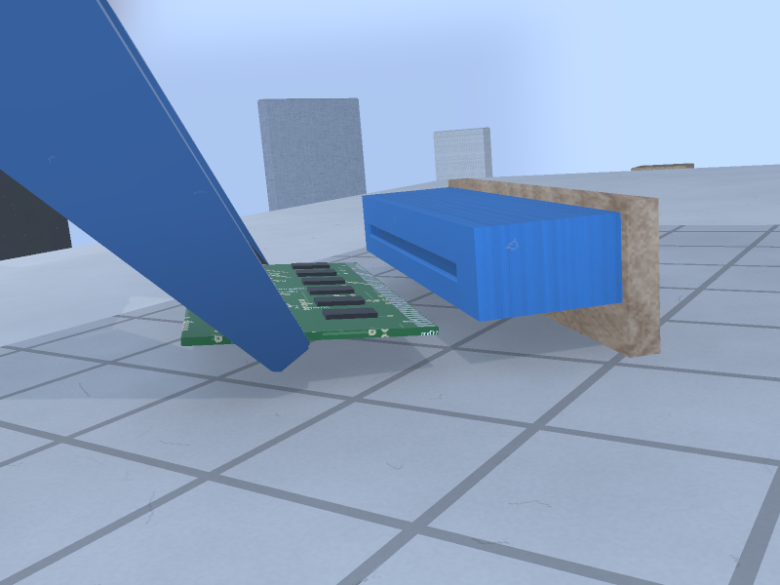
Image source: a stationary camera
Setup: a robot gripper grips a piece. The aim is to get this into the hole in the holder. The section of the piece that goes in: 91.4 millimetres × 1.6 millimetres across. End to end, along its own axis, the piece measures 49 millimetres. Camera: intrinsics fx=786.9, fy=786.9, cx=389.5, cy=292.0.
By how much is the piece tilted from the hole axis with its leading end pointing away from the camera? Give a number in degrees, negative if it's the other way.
0

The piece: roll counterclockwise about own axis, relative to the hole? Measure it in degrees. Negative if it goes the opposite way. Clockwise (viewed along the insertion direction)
0
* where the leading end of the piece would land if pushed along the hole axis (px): (415,287)
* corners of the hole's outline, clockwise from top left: (369,225), (453,265), (454,278), (369,234)
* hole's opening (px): (402,246)
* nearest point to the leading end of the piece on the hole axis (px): (377,249)
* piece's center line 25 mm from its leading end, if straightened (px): (289,302)

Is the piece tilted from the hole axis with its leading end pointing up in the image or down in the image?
down

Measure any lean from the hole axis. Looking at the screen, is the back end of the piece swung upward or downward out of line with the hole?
upward

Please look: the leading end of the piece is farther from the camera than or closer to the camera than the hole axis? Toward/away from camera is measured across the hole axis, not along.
closer
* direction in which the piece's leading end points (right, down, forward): [0.98, -0.03, 0.21]
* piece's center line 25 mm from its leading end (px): (288,293)
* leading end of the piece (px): (389,290)
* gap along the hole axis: 6.8 mm
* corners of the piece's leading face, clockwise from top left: (358,263), (435,324), (435,332), (358,268)
